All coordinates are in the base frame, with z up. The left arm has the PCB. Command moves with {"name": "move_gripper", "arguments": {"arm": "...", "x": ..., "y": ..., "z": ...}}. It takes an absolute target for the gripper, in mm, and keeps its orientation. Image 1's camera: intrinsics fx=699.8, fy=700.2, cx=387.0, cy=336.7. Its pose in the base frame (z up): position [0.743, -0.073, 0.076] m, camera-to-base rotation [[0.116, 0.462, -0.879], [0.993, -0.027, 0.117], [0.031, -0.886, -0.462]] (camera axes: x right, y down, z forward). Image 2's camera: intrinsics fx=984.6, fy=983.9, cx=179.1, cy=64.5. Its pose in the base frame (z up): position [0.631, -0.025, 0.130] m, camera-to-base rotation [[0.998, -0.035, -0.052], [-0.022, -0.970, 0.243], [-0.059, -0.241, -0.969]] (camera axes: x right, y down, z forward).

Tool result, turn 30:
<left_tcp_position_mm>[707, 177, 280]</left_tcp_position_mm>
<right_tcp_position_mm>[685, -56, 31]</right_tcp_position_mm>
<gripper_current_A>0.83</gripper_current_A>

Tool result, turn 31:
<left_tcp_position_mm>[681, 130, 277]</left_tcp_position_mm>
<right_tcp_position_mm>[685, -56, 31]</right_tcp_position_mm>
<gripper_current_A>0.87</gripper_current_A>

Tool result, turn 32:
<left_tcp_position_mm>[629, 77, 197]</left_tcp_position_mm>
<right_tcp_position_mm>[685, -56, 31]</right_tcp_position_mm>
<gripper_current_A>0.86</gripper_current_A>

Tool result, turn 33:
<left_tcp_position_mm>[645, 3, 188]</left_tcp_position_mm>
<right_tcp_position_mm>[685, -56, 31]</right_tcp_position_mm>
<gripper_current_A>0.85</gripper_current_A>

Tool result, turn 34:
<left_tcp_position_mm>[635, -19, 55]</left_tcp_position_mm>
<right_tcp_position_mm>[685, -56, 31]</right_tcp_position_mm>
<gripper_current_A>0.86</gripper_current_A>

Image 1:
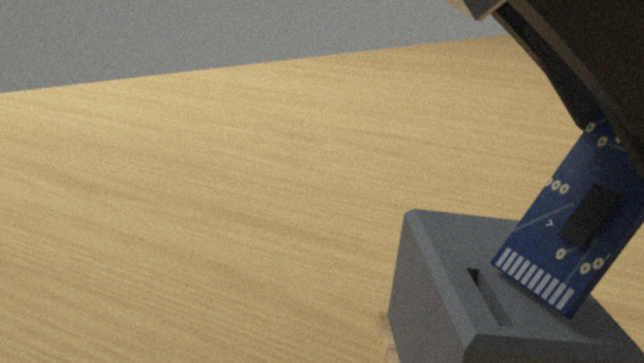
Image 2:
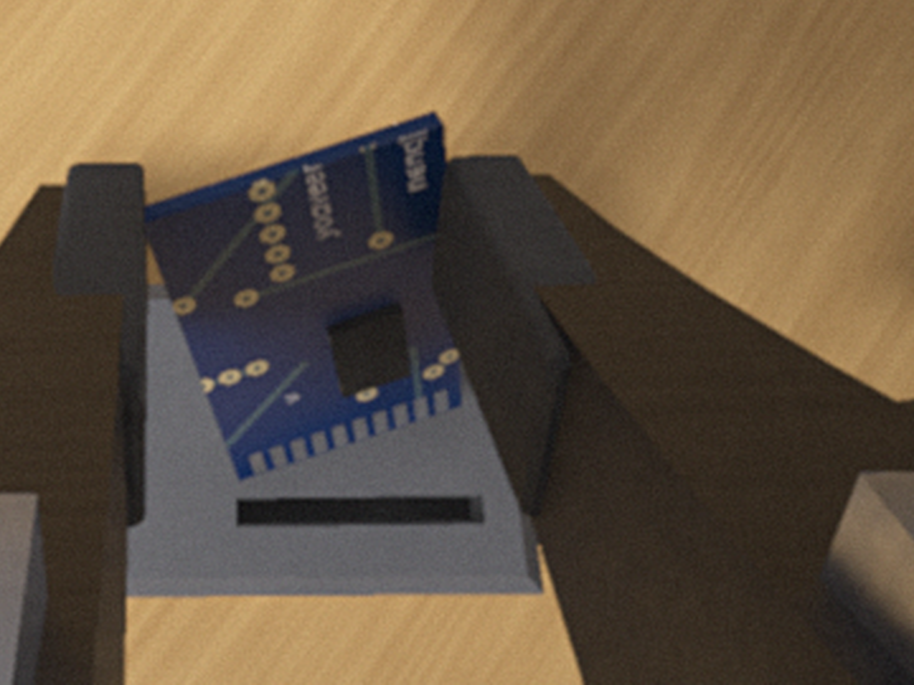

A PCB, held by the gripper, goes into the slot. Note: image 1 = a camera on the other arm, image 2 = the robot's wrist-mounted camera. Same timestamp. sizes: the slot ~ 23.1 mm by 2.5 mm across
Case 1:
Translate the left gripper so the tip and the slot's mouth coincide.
{"name": "move_gripper", "arguments": {"arm": "left", "x": 636, "y": -26, "z": 54}}
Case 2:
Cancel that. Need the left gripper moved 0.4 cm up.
{"name": "move_gripper", "arguments": {"arm": "left", "x": 635, "y": -19, "z": 59}}
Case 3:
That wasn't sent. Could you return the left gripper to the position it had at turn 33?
{"name": "move_gripper", "arguments": {"arm": "left", "x": 645, "y": 3, "z": 188}}
